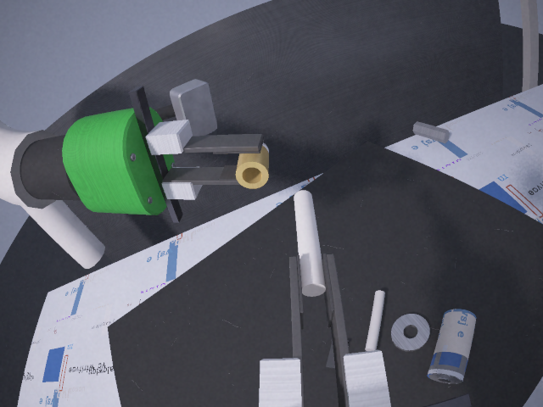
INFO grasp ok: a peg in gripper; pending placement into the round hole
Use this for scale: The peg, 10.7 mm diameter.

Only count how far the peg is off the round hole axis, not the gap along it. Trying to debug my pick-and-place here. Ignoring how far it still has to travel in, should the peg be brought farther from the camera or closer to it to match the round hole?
Closer
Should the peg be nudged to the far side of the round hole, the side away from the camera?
No
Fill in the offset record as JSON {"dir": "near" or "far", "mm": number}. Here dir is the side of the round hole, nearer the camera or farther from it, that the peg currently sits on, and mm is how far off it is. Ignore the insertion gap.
{"dir": "far", "mm": 14.6}
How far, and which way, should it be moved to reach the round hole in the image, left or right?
29.1 mm left
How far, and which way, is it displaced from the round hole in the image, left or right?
29.1 mm right
